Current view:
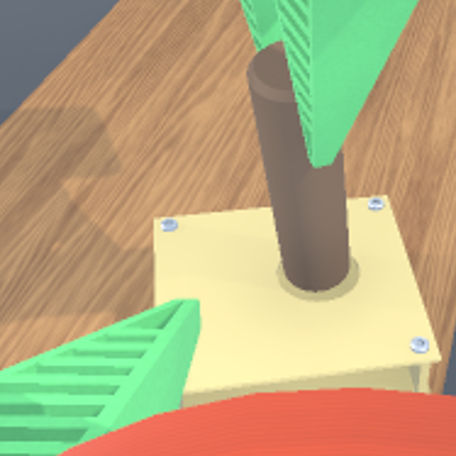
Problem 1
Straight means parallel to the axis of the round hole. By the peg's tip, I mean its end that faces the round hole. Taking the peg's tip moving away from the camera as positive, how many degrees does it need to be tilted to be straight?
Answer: -11.3°

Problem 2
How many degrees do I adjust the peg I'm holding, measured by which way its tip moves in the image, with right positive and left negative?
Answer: -3.5°

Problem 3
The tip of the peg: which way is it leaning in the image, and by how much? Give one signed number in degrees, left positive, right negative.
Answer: -3.5°
